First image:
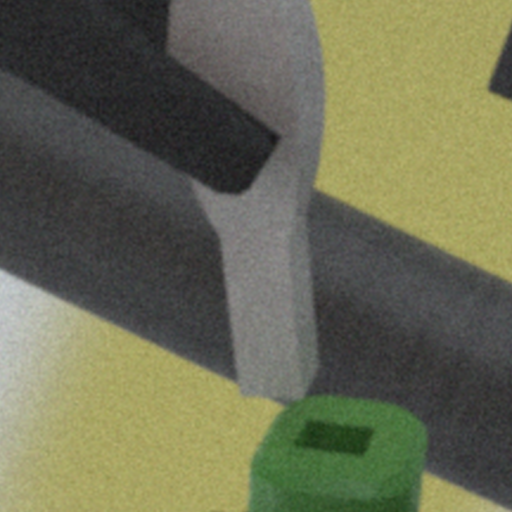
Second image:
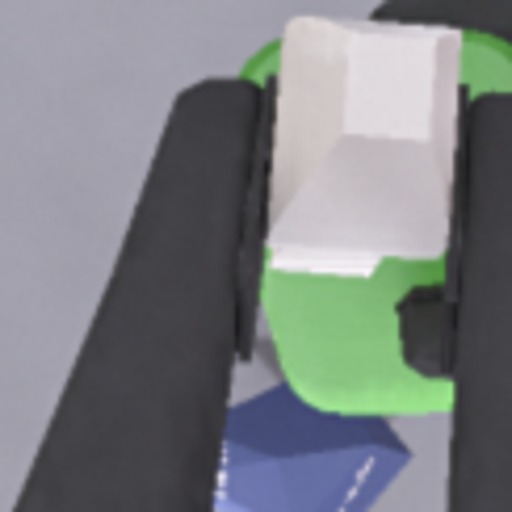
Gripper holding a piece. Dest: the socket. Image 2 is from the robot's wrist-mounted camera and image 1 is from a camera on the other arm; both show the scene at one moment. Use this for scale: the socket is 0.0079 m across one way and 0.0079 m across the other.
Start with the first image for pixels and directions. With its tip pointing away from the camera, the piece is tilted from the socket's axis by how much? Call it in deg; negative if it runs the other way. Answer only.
6
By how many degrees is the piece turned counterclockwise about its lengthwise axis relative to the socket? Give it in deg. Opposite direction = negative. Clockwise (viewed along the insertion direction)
-3
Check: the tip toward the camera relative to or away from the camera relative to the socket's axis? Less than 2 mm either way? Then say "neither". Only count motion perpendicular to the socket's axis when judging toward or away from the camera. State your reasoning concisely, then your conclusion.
The first image: tip at [280, 383], socket at [334, 437]
The second image: tip at [323, 224], socket at [394, 142]
Let g be the gap along the axis, d the offset away from the first image's camera, and s the offset to the right in the first image
s ≈ -6.5 mm
In the first image it looks 5.6 mm out along the axis: 0.91 g + 0.41 d + 0.01 s = 5.6
In the second image it looks -5.8 mm across the axis (right is positive): -1.0 d - 0.09 s = -5.8
Solving: g = 3.3 mm, d = 6.4 mm
Answer: Away
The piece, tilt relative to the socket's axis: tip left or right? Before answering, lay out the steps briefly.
Tip at [280, 383]
30 mm back along its center line: [252, 126]
If it were straight, that would be at [294, 118]
The difference has a component of 40.0 px left
At about 9.67 px/mm, that's 40.0 / 9.67 = 4.1 mm
Its back end leans asin(4.1 / 30) = 8° that way, so its tip points right
Answer: Right
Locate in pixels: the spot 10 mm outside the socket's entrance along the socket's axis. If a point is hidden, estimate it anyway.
[340, 353]
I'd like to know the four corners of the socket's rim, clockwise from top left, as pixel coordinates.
[306, 418], [375, 428], [364, 456], [292, 446]
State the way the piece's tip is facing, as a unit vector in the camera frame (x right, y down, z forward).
[0.05, 0.85, 0.53]
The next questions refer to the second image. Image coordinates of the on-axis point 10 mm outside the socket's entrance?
[390, 101]
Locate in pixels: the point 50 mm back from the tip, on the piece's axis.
[388, 88]
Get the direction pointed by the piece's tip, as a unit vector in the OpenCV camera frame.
[-0.13, 0.25, 0.96]
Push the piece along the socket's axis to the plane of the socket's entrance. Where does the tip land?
[325, 236]
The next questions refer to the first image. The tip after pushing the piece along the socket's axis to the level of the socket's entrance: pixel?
[278, 410]
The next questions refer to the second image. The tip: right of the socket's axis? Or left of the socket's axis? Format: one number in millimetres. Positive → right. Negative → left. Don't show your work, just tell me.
-6.2
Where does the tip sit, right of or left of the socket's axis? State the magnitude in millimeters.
Left, 6.2 mm
